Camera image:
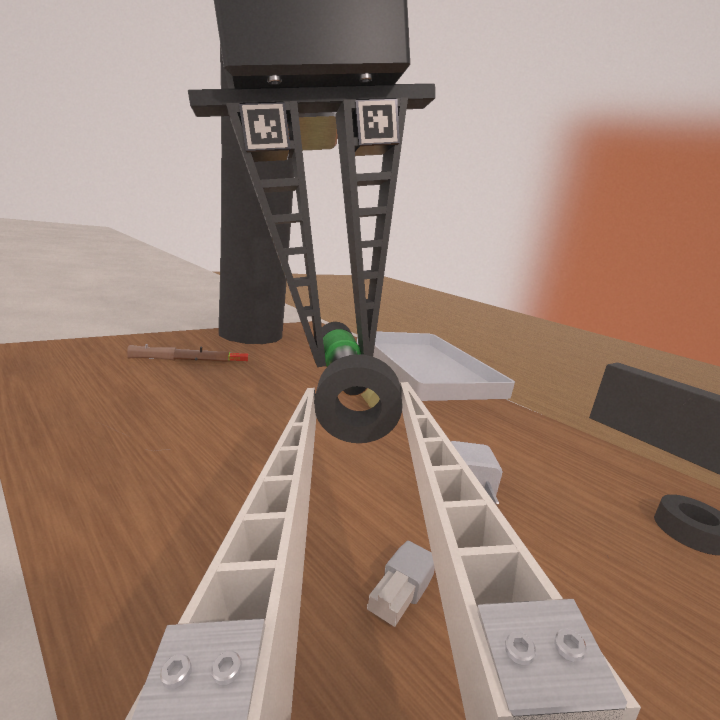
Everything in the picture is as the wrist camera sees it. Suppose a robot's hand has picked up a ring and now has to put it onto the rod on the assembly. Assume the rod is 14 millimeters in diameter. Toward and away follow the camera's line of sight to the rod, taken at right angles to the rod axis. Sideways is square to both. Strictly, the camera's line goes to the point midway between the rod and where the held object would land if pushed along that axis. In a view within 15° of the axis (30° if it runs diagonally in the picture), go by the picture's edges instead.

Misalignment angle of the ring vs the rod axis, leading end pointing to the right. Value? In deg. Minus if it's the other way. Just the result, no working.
+14
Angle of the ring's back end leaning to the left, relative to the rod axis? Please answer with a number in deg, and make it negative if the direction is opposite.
+14
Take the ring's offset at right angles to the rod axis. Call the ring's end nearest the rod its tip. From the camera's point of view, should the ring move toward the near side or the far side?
Toward the near side.
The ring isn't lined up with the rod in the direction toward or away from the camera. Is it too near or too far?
Too far
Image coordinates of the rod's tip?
(354, 382)
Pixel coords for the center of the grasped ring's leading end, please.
(359, 391)
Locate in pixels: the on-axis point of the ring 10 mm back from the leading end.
(358, 404)
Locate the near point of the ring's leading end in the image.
(343, 356)
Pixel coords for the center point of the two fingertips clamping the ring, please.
(358, 396)
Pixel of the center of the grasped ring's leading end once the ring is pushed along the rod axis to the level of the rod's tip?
(356, 385)
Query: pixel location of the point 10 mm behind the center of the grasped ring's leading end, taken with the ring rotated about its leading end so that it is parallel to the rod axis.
(364, 404)
